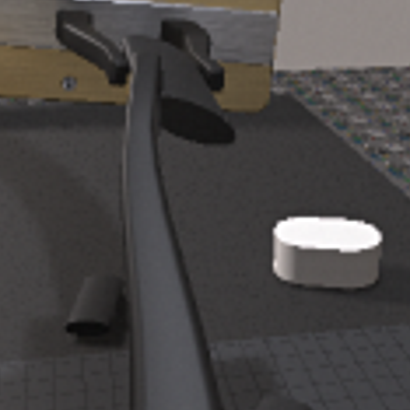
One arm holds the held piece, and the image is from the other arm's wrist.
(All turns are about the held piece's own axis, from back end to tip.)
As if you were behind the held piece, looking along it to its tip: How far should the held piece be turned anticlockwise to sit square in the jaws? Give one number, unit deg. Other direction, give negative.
-19

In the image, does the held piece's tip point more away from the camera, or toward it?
Toward

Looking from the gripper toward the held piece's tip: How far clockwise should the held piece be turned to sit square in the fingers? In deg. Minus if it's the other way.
19
